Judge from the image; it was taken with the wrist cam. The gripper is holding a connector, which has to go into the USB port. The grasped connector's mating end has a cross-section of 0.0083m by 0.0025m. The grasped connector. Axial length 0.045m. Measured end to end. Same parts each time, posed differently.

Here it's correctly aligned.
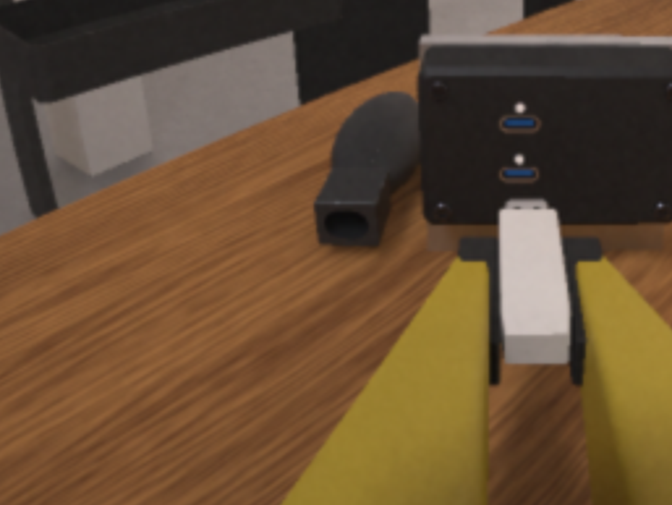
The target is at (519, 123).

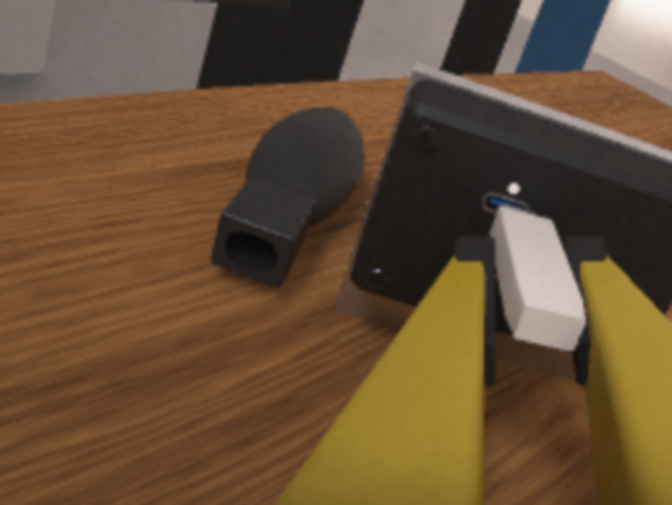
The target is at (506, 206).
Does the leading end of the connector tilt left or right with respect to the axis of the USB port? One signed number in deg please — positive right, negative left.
-4

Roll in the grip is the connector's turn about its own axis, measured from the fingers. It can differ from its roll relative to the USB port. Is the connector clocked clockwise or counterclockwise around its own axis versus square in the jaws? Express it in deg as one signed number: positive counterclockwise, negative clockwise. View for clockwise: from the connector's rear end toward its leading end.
-18

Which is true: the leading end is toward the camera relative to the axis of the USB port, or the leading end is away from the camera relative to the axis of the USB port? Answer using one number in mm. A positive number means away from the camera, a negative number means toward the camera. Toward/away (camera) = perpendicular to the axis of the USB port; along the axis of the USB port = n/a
0.9

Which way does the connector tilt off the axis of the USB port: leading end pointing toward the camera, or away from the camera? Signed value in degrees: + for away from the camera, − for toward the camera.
3

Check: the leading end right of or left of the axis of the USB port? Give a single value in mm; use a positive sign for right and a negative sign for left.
2.0

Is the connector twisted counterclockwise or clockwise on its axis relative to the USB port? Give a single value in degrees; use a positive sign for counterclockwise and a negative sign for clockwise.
2

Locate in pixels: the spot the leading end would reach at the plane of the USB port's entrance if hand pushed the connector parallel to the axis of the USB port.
(516, 210)

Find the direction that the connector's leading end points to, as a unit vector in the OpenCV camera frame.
[-0.08, -0.31, 0.95]

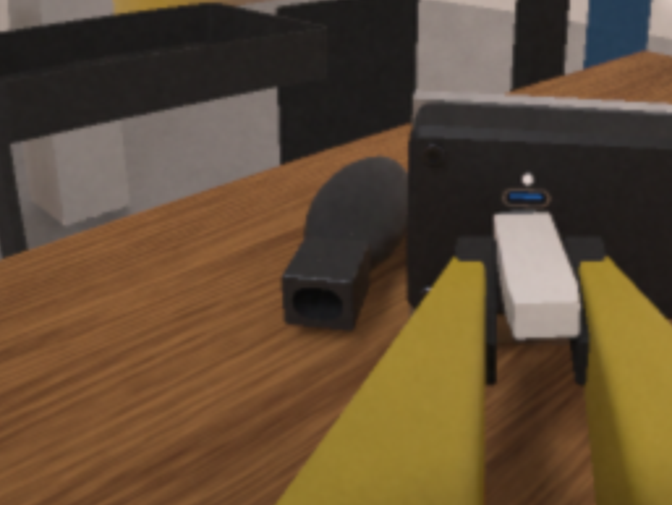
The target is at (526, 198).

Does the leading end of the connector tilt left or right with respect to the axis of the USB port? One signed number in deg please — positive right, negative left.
-4

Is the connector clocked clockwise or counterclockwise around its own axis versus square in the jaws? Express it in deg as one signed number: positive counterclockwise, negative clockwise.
0

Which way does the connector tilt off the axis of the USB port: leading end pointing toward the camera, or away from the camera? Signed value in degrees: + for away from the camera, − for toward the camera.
4

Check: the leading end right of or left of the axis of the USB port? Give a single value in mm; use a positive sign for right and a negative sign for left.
-2.0

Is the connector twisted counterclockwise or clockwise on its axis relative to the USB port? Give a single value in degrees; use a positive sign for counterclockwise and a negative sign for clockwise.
3

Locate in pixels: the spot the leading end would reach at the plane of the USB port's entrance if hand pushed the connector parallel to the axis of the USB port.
(516, 198)

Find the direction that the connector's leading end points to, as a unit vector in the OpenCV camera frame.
[-0.06, -0.26, 0.96]

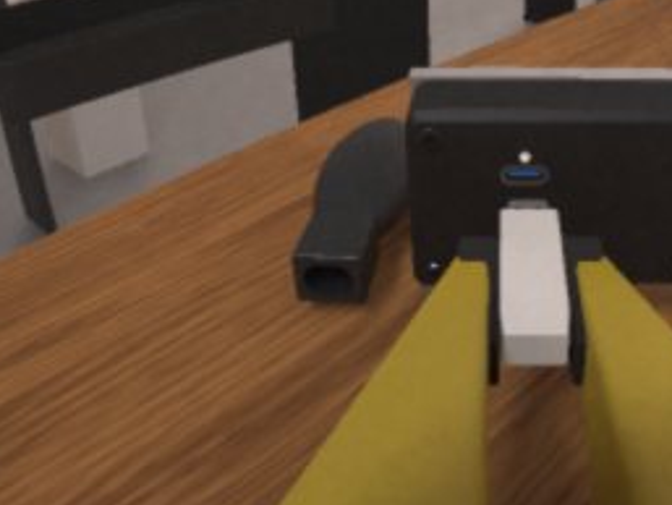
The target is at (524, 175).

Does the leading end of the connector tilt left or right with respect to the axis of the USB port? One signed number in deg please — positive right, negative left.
1

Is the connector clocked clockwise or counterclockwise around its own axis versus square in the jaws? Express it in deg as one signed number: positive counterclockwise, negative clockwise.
0

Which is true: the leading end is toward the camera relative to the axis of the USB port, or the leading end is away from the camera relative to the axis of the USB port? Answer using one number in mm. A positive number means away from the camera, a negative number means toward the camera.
0.1

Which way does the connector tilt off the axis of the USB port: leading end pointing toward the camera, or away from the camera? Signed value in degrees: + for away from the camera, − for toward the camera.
0

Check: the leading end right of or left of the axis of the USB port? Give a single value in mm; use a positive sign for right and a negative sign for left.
0.2

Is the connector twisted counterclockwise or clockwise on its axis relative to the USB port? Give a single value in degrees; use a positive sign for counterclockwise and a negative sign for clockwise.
0

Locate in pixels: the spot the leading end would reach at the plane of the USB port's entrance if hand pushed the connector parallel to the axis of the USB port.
(525, 175)

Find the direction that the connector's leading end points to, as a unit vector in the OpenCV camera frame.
[0.01, -0.42, 0.91]

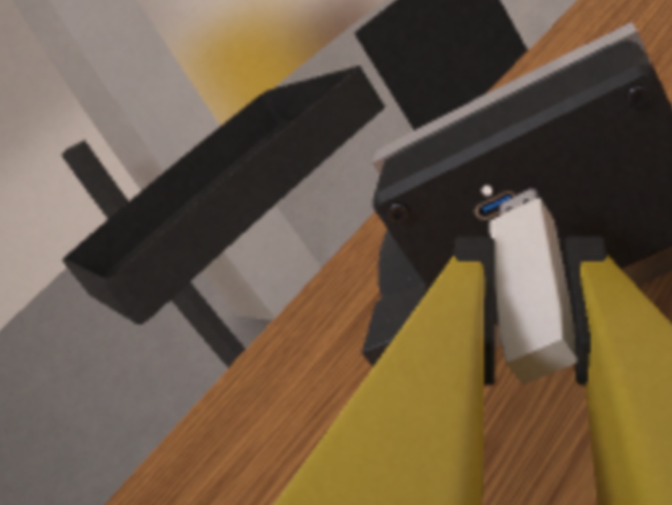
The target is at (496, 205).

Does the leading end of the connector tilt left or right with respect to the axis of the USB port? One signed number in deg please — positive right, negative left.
-3

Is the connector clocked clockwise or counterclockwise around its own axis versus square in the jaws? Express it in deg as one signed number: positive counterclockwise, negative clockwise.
29

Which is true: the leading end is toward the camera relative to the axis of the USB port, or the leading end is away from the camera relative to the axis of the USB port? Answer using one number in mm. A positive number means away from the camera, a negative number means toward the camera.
-8.9

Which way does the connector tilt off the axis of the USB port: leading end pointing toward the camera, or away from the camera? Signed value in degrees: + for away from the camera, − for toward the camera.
-5

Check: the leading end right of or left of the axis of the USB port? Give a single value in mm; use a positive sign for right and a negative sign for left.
4.6

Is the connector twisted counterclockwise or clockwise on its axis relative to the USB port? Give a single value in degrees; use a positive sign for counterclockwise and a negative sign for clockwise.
1

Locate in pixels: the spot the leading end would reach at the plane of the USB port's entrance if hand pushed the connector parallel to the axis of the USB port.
(516, 168)

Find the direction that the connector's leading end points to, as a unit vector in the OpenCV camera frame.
[-0.05, -0.49, 0.87]

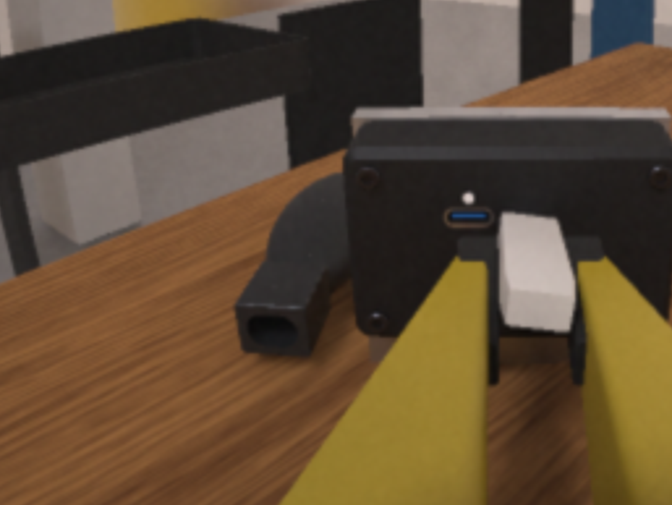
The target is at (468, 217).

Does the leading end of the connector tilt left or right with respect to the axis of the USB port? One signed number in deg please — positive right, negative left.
0

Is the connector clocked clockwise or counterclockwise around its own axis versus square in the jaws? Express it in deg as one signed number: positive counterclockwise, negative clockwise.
-8

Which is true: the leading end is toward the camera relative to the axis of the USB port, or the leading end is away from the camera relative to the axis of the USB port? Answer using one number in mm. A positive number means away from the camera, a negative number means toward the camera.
0.7

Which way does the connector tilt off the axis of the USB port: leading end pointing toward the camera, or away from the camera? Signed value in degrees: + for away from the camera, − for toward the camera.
7

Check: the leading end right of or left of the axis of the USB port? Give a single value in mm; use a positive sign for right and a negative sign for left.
11.3

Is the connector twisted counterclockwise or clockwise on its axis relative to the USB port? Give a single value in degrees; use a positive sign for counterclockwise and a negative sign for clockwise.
-8

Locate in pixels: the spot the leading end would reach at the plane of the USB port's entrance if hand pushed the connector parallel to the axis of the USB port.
(525, 219)

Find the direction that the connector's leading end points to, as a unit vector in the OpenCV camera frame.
[-0.01, -0.21, 0.98]

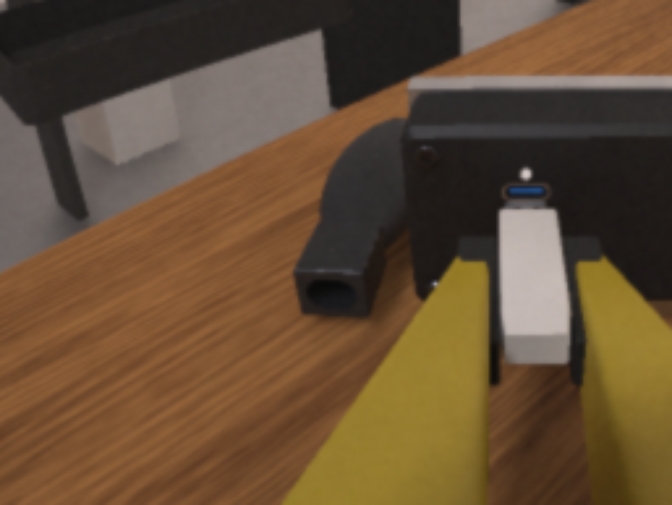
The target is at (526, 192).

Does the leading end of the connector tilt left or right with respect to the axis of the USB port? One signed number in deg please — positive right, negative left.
-2

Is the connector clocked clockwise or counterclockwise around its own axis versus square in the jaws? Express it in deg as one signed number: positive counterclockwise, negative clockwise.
0

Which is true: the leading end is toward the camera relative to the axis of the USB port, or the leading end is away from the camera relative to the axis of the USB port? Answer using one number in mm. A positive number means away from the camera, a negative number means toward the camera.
0.1

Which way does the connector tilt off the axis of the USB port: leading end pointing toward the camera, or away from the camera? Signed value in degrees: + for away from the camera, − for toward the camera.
2

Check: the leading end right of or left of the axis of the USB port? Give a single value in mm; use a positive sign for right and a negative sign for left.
0.0

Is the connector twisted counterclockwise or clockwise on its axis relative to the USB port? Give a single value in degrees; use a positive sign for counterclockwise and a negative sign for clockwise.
-2

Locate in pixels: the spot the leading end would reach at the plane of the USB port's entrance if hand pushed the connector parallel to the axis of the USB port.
(526, 192)

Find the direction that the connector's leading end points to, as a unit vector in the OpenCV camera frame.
[0.00, -0.42, 0.91]

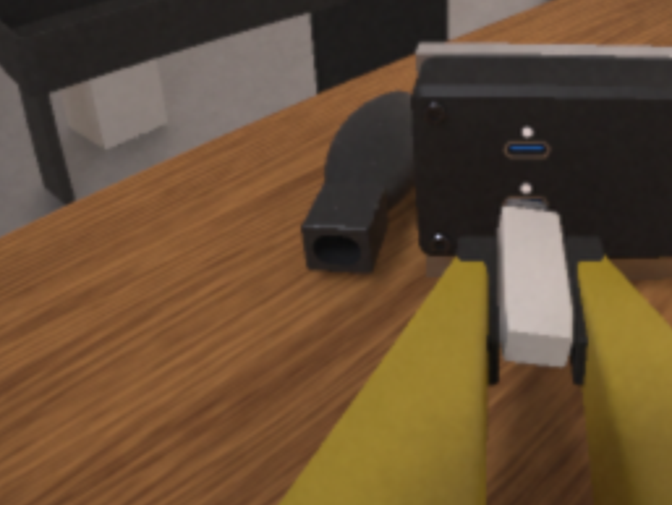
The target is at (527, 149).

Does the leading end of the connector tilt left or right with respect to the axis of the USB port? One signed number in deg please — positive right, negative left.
-2

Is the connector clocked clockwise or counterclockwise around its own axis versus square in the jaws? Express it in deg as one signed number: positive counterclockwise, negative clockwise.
-9

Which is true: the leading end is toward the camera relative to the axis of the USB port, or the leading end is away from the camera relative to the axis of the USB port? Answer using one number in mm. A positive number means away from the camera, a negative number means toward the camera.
2.7

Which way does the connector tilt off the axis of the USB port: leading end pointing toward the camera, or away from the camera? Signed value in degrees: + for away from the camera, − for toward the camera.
2

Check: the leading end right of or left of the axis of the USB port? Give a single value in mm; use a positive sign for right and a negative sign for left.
-0.3

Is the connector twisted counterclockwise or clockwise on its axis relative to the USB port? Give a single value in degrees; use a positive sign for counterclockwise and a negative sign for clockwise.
-9

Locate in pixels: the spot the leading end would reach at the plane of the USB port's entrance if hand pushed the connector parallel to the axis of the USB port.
(525, 160)

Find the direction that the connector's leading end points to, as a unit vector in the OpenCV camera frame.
[0.00, -0.42, 0.91]
